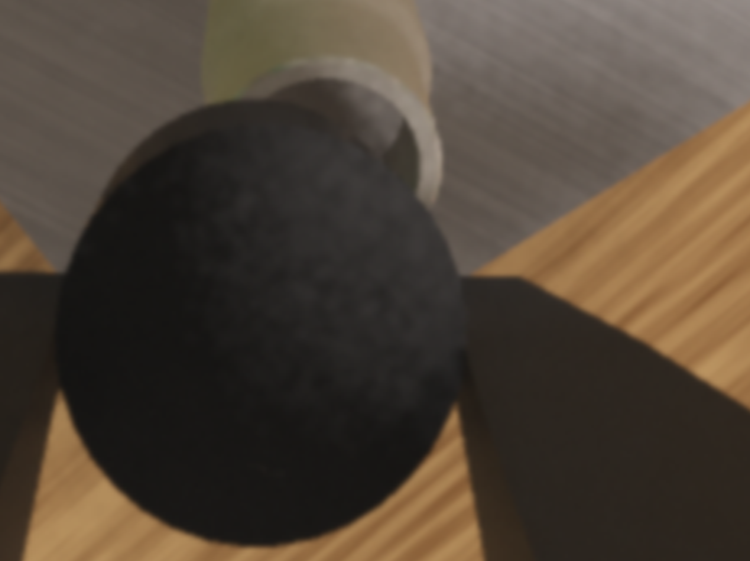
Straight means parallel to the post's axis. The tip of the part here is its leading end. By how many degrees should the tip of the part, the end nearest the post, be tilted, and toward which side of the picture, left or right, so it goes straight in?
3° to the right

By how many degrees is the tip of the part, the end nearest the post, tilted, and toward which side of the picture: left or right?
3° to the left

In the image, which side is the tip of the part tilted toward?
Left

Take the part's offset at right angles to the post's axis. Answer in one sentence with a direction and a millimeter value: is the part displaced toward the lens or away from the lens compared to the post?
It is displaced 1.1 mm away from the lens.

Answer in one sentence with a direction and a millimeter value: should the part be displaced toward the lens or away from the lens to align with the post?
It should be displaced 1.1 mm toward the lens.

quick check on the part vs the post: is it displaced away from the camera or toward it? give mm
away from the camera, 1.1 mm

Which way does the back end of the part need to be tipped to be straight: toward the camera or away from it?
The back end needs to be tipped away from the camera.

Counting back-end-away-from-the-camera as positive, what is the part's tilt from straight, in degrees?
-18 degrees

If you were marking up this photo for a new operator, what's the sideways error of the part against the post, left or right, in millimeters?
Left, 6.4 mm

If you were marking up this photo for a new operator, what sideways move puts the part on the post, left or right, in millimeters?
Right, 6.4 mm
